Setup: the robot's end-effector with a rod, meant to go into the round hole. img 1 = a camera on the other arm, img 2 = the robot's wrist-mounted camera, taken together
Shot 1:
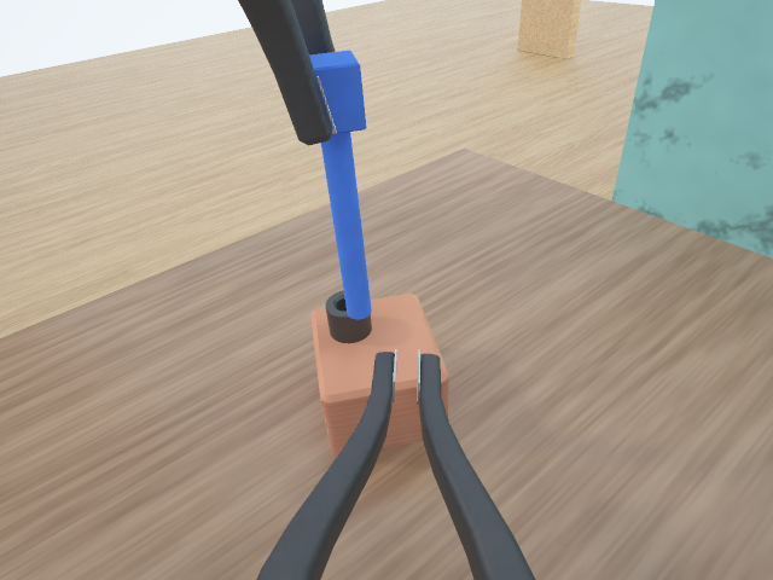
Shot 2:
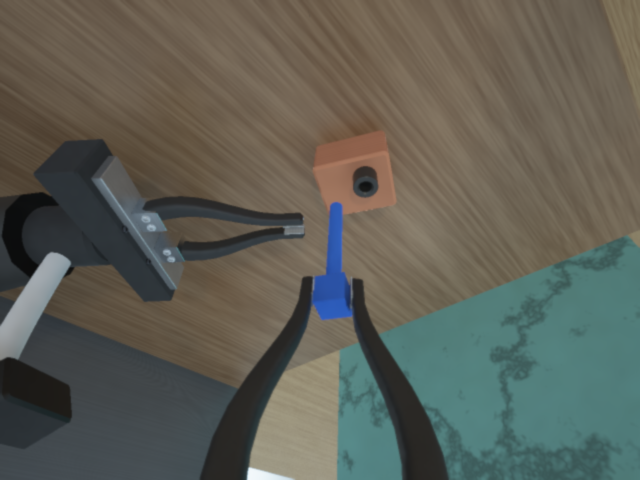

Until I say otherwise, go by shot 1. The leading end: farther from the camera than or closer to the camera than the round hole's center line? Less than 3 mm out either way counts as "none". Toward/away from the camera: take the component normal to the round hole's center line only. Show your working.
Shot 1: leading end at (359, 311), round hole at (347, 302)
Shot 2: leading end at (336, 207), round hole at (365, 187)
Let g be the gap along the axis, d the offset away from shot 1's camera, and s the offset to the right in shot 1
s ≈ 4.0 mm
In shot 1 it looks -3.7 mm out along the axis: 0.79 g + 0.61 d - 0.01 s = -3.7
In shot 2 it looks -20.2 mm across the axis (right is positive): 1.0 d + 0.07 s = -20.2
Solving: g = 11.2 mm, d = -20.5 mm
Answer: closer
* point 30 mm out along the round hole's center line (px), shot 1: (338, 235)
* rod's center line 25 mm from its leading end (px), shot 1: (351, 249)
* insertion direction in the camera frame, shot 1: [0.06, 0.80, 0.60]
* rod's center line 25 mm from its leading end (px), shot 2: (335, 232)
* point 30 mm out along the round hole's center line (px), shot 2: (367, 216)
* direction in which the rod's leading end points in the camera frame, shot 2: [0.06, -0.68, 0.73]
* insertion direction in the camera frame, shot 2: [0.06, -0.69, 0.72]
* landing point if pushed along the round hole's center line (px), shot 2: (336, 197)
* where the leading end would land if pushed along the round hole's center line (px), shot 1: (362, 336)
